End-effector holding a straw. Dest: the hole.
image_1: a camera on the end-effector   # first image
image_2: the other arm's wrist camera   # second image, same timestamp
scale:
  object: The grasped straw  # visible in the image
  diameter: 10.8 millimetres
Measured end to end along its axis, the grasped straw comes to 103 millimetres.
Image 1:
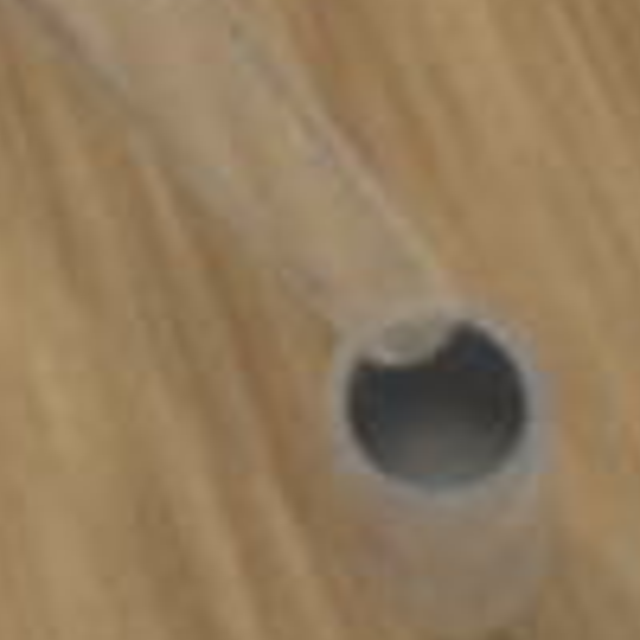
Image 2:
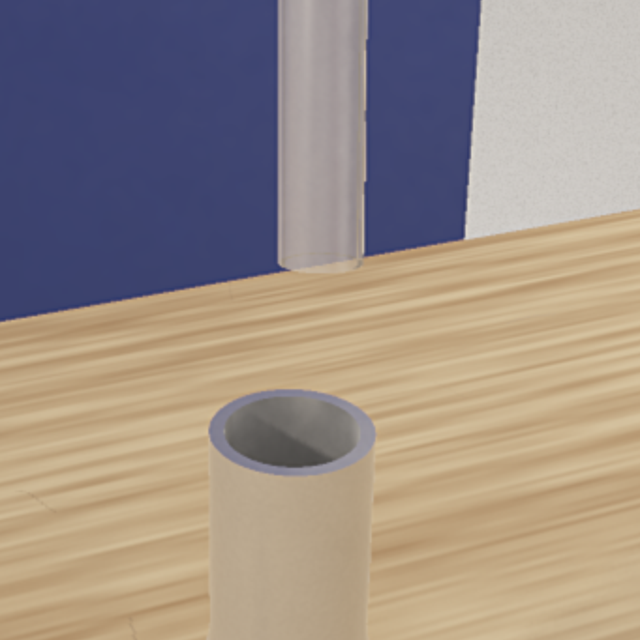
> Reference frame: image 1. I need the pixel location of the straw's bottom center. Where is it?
x=398, y=308
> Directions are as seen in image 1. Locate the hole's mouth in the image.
x=434, y=402
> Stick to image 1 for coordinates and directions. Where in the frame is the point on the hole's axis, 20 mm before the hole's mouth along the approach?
x=430, y=355
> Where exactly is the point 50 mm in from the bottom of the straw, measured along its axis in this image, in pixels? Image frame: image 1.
x=243, y=131
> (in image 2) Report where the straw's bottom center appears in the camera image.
x=321, y=262
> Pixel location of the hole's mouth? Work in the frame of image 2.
x=292, y=430
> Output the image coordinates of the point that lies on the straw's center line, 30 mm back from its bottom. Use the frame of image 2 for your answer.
x=322, y=27
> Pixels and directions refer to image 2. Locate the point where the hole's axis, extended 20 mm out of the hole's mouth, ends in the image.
x=294, y=295
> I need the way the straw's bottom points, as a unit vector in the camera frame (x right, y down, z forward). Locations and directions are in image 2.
[0.01, 0.97, 0.24]
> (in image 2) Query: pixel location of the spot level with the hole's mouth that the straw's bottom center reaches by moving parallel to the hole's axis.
x=316, y=419
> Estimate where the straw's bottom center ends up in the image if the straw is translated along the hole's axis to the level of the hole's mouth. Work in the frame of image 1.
x=406, y=367
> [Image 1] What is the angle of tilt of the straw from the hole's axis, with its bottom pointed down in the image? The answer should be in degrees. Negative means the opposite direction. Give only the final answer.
0.9
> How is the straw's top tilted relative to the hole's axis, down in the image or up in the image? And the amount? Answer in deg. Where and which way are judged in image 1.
Up, 0.9 degrees
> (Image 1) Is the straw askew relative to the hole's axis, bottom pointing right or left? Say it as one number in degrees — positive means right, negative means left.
10.6
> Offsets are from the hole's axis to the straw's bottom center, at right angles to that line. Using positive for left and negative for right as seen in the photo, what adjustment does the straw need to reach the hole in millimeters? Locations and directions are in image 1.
-2.4 mm
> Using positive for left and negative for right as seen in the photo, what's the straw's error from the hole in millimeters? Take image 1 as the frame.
+2.4 mm
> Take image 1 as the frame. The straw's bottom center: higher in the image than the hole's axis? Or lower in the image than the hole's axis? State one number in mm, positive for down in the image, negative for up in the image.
-3.8
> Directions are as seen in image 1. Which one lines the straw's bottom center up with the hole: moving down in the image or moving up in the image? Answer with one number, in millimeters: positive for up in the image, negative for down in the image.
-3.8
